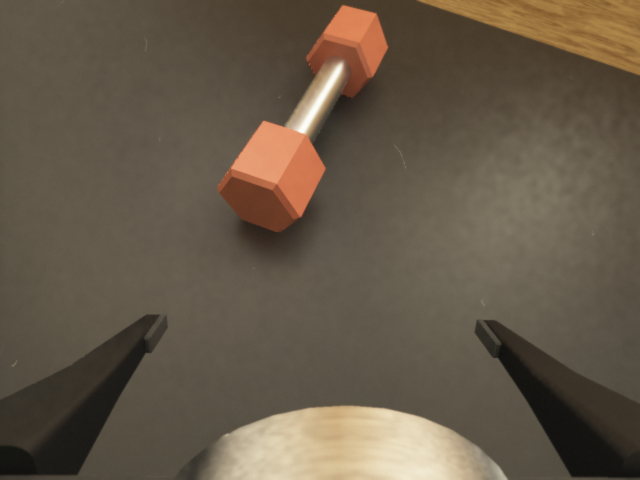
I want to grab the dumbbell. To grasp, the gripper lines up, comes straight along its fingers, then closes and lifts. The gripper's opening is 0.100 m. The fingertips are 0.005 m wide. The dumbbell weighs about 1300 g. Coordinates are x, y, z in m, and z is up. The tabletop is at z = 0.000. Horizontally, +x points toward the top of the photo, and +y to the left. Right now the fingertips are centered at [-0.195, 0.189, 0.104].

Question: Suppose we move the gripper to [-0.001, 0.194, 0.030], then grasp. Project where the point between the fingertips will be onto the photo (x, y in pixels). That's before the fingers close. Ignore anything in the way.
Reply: [309, 104]

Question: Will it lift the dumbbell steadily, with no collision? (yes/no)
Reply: no

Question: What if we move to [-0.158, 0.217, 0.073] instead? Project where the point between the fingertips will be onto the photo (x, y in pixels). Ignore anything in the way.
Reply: [254, 265]

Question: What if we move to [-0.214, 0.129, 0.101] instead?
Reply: [512, 386]
